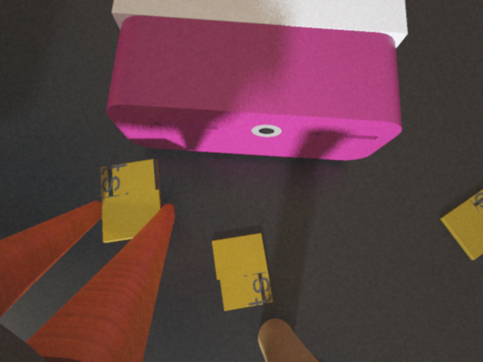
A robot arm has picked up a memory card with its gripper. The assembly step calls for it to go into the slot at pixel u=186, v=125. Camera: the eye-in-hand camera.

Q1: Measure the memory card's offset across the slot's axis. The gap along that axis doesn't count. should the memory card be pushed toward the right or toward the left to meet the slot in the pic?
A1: toward the right

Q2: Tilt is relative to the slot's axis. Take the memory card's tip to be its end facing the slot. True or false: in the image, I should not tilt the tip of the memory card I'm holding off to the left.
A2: True

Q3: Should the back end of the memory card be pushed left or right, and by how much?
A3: Left, 11°

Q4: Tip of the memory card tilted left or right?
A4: Left

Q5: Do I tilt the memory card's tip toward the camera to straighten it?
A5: Yes.

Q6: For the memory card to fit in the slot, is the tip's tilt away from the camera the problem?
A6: Yes

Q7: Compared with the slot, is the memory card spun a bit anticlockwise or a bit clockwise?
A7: anticlockwise

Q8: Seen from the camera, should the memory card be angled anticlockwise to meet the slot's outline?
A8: No

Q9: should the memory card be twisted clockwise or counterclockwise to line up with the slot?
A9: clockwise

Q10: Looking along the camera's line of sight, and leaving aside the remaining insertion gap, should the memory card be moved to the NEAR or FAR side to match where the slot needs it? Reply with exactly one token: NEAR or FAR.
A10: NEAR
